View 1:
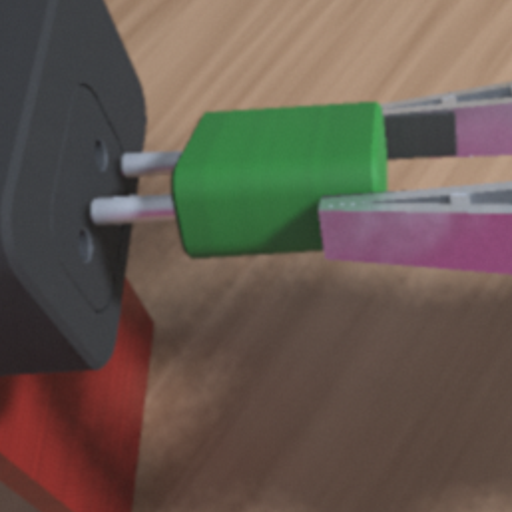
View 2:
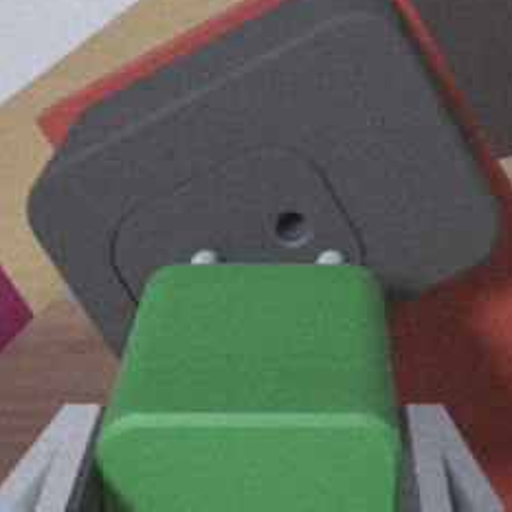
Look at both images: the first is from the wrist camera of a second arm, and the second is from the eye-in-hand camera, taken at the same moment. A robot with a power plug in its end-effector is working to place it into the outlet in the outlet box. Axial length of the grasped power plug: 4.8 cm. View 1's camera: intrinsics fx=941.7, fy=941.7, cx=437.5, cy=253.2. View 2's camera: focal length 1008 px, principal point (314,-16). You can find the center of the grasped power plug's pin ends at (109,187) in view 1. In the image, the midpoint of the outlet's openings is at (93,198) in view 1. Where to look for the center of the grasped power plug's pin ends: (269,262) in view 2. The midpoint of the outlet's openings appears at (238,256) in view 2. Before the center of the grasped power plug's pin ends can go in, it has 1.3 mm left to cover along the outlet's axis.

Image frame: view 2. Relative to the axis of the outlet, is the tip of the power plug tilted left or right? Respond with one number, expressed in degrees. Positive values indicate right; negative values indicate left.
0
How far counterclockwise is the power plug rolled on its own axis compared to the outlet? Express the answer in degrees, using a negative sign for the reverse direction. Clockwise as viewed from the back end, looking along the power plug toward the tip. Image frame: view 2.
-29
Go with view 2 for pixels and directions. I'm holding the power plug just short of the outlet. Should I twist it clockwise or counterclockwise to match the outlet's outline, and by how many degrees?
Counterclockwise, 29 degrees.
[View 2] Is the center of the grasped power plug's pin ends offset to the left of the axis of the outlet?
no
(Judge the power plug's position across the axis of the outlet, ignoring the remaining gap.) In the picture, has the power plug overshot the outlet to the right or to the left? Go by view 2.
It has overshot to the right.
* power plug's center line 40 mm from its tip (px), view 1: (336,173)
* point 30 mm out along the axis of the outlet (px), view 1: (268,187)
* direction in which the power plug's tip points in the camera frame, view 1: [-1.00, 0.06, 0.00]
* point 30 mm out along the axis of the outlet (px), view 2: (220,374)
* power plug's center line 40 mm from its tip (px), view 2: (253,437)
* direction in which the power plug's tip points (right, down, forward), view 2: [0.00, -0.23, 0.97]
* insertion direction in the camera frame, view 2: [0.00, -0.23, 0.97]
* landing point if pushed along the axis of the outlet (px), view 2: (269,258)
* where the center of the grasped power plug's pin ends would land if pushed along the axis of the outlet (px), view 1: (102,188)
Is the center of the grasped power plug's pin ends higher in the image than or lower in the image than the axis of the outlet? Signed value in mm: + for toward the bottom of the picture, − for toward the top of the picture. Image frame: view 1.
-1.6
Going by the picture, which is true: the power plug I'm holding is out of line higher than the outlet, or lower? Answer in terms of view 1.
higher
